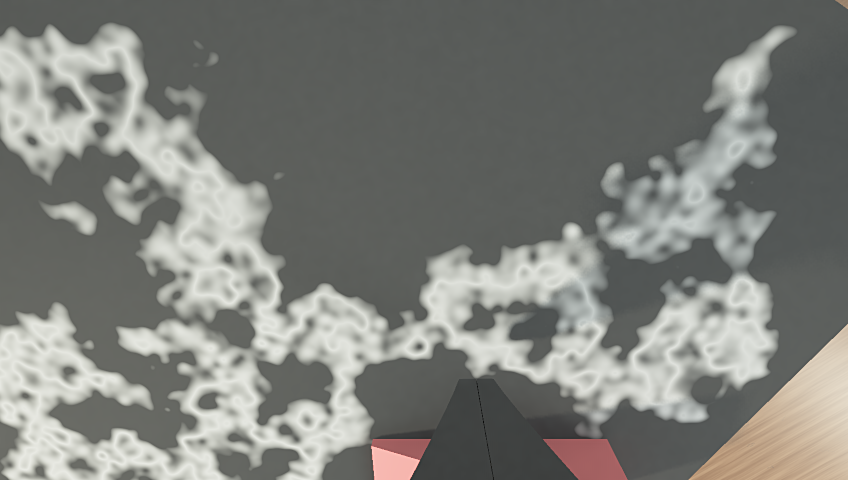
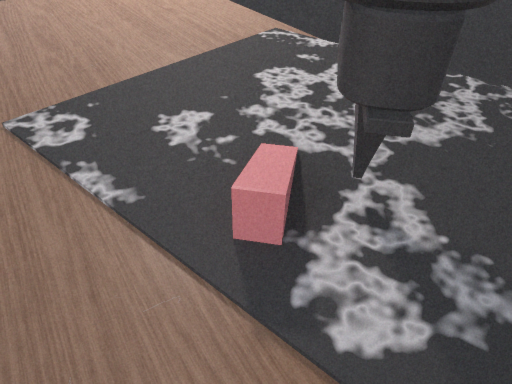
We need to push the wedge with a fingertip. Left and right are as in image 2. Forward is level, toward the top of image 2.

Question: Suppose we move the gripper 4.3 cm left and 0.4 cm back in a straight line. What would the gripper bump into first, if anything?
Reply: The wedge
